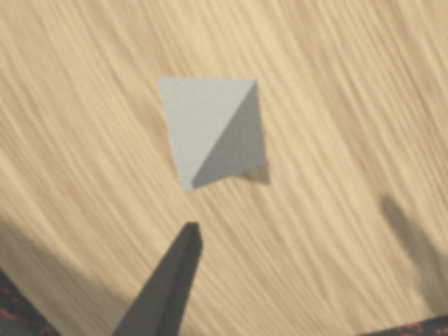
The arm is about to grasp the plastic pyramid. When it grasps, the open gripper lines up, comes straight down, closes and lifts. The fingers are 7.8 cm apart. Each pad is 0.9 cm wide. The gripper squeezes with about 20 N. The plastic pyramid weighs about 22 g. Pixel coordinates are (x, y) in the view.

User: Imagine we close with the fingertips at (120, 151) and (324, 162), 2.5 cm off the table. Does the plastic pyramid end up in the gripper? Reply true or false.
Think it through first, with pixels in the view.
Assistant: Way in: clear.
The fingers overlap it by 1.6 cm from their tips.
Width at the pads: 1.8 cm
Once gripped, the pads press on it about 25° from head-on.
Weight: about 22 g
Center of mass: (206, 137), 0.0 cm horizontally from the middle of where it's gripped
The pads can hold that.
Answer: true
